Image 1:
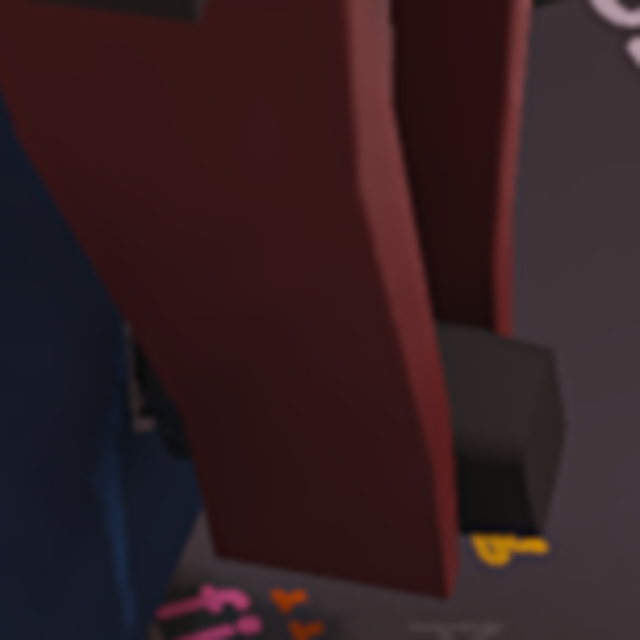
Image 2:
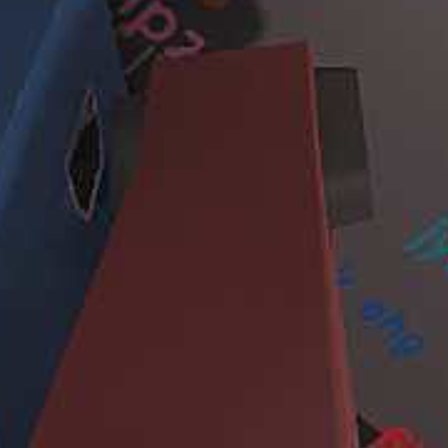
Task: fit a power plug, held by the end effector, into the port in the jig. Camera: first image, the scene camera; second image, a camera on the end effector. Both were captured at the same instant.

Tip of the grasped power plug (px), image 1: (167,384)
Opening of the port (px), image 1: (148,331)
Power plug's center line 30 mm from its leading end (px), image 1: (500,438)
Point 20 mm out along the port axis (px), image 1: (366,366)
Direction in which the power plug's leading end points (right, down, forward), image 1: [-0.94, -0.17, 0.29]
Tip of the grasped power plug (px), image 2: (116,170)
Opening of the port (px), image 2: (87,157)
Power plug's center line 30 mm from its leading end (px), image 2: (335,145)
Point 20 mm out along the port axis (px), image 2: (235,140)
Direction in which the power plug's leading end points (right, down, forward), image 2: [-0.99, 0.12, 0.10]
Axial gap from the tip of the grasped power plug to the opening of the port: 2.9 mm
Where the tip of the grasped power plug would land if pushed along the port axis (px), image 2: (95,172)
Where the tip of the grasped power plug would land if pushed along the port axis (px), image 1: (136,379)

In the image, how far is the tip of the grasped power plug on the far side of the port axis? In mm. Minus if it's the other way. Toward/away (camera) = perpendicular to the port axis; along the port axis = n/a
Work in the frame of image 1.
-1.4

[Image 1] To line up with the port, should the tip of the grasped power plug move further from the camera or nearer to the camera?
Further

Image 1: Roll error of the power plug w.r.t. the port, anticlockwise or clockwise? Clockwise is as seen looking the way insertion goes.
Anticlockwise

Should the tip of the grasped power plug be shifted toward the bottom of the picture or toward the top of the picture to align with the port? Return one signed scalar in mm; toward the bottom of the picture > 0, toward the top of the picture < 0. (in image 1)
-4.4

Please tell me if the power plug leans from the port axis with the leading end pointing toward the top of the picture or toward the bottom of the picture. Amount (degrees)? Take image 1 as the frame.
0 deg

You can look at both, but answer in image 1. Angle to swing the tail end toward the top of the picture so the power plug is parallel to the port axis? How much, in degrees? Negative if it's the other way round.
0
